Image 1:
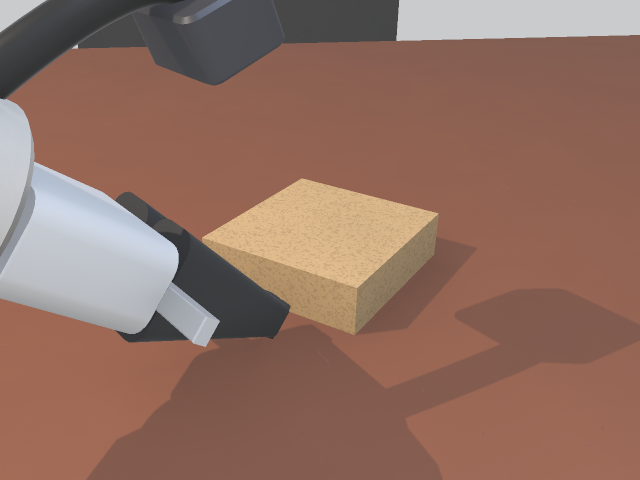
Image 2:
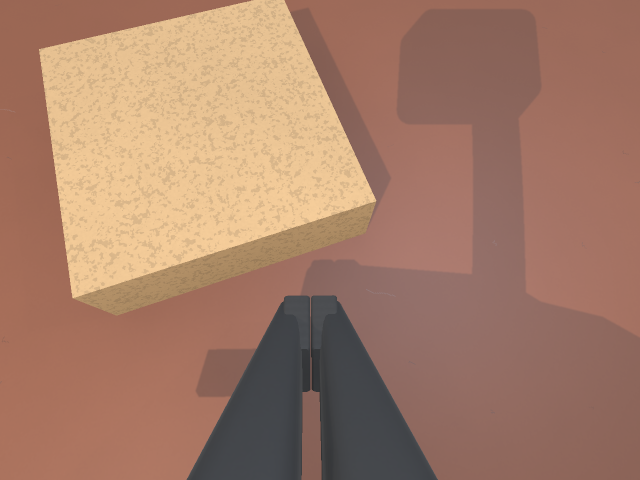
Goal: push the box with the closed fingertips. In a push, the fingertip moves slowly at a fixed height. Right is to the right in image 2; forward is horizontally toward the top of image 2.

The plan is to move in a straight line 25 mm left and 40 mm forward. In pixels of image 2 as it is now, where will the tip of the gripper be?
(233, 190)

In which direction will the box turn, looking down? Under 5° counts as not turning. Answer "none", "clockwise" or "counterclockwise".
none

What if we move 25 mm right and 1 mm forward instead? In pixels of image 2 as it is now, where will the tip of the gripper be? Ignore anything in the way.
(398, 312)

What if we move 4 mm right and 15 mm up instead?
(325, 306)

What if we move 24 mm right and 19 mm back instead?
(401, 386)

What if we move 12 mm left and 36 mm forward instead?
(274, 203)

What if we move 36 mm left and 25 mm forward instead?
(193, 232)
